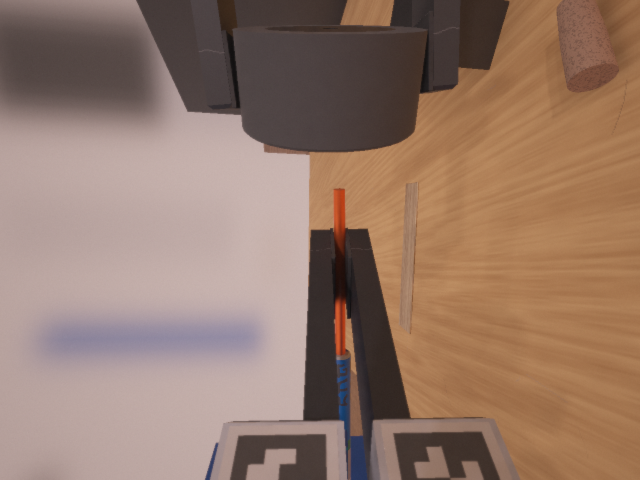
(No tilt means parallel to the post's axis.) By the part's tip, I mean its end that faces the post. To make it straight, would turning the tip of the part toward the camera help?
Yes
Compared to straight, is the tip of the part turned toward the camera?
No
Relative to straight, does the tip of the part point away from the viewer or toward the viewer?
away
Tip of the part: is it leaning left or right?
Left.
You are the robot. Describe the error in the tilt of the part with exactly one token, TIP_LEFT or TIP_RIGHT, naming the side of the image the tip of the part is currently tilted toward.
TIP_LEFT
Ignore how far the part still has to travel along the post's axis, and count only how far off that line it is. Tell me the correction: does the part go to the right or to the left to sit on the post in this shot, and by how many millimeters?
To the right, 2.6 millimeters
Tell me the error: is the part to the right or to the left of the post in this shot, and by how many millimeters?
To the left, 2.6 millimeters
